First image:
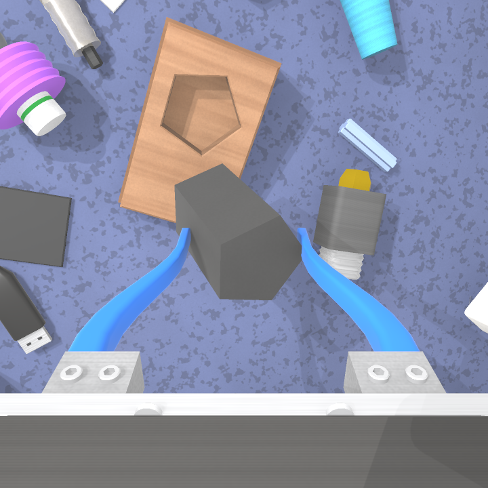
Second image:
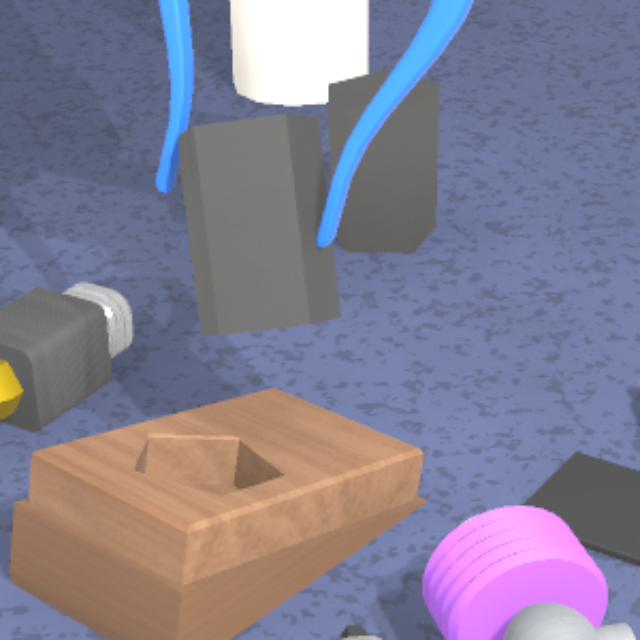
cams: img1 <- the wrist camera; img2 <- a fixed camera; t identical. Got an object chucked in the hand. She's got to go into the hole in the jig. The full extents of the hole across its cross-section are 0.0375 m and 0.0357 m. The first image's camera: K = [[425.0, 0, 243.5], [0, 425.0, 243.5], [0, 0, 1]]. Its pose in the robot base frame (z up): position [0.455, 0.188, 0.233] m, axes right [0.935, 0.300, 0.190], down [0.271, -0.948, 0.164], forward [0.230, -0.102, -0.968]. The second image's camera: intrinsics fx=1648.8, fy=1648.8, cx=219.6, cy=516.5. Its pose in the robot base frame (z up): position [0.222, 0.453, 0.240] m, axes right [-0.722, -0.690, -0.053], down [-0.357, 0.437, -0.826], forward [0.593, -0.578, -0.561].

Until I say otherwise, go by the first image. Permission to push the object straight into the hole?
Not yet. Tilt the object's rear end 19 degrees left and 9 degrees up in the image, pivoting on its leading end. Twist it 20 degrees clockwise, as seen from its rear end. Move the object 1 mm left and 36 mm up in the image. Then slide it straight in.
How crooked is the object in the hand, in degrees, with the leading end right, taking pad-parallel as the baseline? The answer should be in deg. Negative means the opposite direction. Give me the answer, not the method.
-25
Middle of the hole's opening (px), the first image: [201, 113]
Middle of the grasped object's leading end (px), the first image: [209, 203]
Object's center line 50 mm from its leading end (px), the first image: [260, 262]
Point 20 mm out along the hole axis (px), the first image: [202, 118]
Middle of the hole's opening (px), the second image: [205, 461]
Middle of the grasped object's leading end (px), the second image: [269, 327]
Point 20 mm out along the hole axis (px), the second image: [214, 383]
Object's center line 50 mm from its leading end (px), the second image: [245, 127]
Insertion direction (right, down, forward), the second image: [-0.11, 0.91, 0.41]
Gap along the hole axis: 25 mm
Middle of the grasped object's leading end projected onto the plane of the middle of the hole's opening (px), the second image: [257, 417]
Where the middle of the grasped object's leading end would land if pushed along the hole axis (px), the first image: [207, 189]
